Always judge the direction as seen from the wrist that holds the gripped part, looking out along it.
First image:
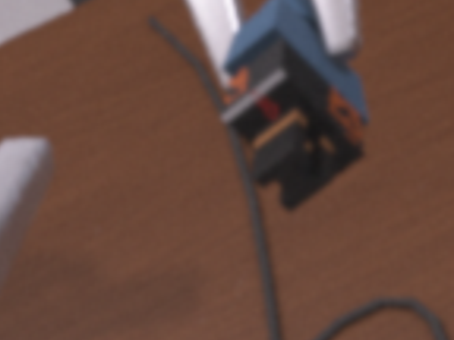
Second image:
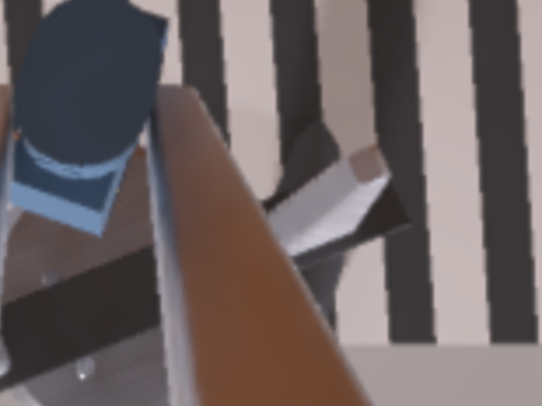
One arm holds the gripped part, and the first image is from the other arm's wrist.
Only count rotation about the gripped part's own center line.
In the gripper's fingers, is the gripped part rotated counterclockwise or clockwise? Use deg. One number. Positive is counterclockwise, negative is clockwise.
-20
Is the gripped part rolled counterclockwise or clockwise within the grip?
clockwise
